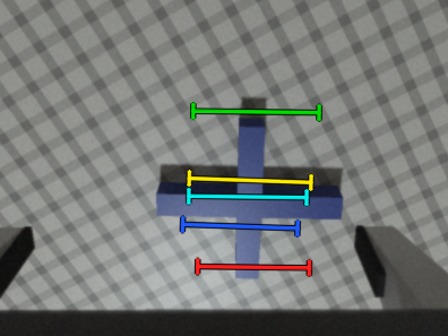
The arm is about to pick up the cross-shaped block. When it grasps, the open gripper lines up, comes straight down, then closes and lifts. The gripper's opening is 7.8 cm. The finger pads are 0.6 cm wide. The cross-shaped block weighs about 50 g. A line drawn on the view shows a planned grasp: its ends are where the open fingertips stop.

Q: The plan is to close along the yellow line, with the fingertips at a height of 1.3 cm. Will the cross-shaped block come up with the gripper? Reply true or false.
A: true
